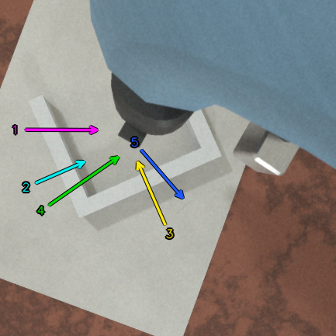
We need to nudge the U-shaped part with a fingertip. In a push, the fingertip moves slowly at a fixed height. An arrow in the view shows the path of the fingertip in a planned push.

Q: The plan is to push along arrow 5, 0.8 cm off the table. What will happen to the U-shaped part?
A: It slides along with almost no turn.
